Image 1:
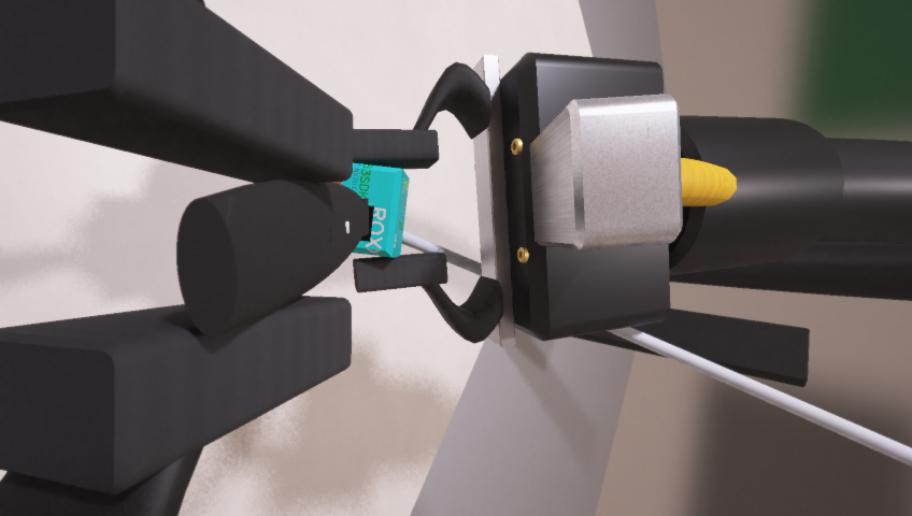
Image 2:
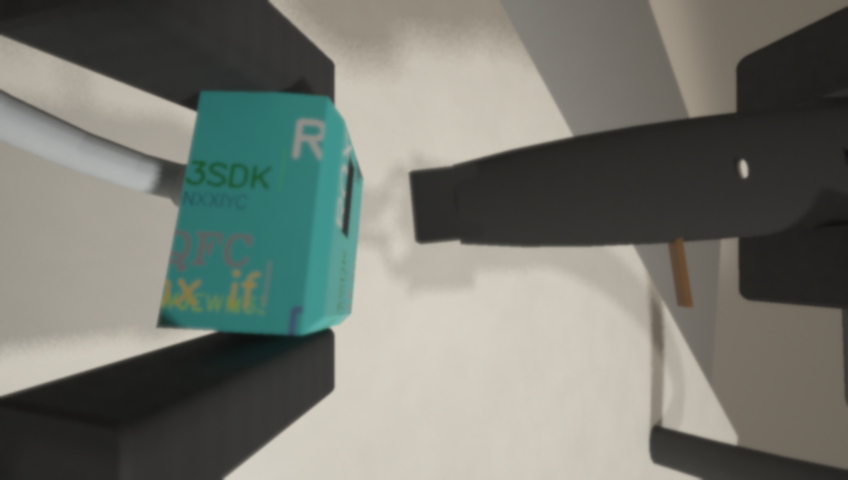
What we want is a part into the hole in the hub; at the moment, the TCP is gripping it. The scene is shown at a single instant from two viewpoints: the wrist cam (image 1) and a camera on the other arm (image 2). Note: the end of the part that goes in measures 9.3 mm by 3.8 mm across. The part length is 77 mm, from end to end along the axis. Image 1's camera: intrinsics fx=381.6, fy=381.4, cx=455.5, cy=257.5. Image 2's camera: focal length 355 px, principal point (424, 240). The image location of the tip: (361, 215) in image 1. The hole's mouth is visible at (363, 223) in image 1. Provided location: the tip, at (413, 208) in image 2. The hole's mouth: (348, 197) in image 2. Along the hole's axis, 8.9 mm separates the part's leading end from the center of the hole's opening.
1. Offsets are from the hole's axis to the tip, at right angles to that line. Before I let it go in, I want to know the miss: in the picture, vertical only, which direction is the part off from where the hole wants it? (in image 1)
Up
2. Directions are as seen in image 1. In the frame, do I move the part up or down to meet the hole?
down
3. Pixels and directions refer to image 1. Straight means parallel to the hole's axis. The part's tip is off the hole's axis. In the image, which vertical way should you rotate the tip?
Down
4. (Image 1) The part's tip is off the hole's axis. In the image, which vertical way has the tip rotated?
Up
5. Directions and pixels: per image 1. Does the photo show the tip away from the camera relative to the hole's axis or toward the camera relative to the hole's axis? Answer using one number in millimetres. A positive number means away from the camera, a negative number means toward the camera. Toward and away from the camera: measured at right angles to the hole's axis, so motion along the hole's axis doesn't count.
-1
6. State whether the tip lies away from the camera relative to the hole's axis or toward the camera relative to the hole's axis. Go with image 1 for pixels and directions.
toward
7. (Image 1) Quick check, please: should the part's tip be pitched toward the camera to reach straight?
Yes
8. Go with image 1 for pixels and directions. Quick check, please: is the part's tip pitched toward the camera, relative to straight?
No
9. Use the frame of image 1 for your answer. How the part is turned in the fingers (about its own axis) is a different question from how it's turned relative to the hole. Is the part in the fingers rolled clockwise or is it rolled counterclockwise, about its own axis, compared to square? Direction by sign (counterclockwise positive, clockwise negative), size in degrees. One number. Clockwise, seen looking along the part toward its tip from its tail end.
1
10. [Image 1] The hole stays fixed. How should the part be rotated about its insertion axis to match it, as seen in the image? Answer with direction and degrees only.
clockwise 6 degrees
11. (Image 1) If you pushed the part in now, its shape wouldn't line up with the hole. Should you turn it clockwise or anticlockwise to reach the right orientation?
Turn it clockwise.
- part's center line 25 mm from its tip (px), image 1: (343, 221)
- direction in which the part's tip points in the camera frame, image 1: [-0.09, -0.16, 0.98]
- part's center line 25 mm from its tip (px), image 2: (607, 188)
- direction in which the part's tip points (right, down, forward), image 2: [-0.99, 0.10, 0.06]
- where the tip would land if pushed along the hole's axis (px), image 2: (345, 204)
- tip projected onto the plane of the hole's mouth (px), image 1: (370, 218)
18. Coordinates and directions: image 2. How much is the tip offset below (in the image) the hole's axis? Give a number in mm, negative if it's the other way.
1
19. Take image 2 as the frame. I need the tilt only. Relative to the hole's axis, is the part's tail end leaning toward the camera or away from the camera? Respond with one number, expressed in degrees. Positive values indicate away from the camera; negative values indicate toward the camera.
-5
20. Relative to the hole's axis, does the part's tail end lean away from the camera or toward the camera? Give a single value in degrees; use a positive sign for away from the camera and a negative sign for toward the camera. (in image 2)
-5
